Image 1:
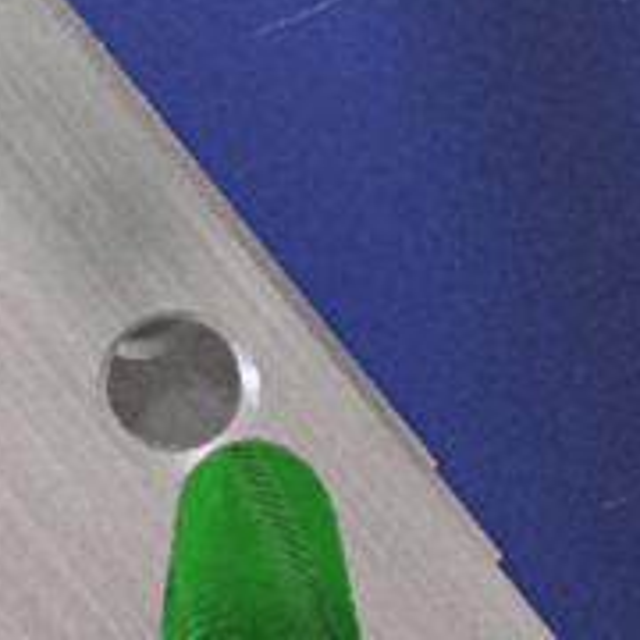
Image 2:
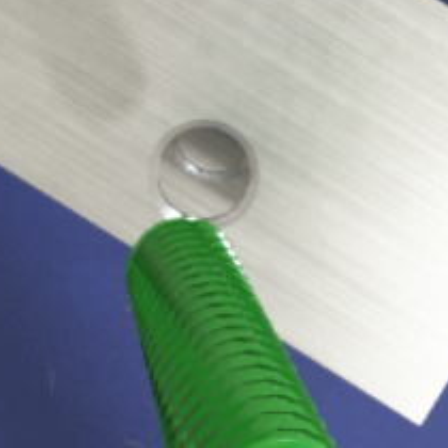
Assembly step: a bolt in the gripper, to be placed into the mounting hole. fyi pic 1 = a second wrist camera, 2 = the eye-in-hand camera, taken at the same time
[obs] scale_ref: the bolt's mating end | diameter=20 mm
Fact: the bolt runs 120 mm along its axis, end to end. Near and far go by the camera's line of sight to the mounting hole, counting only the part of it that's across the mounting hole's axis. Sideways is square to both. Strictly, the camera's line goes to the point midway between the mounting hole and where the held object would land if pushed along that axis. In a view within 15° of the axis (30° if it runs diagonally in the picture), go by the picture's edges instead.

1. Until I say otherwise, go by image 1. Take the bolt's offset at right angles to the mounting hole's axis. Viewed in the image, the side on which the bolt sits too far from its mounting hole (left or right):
Right
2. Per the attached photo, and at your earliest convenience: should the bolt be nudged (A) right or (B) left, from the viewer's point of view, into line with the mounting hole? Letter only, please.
B
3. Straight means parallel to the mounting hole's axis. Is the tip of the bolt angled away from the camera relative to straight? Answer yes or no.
yes
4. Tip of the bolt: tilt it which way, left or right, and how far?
8° to the left
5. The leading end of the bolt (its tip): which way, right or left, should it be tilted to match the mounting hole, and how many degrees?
Left, 8°
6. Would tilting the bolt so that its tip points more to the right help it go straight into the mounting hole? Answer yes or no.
no
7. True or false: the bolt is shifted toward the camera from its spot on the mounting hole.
True
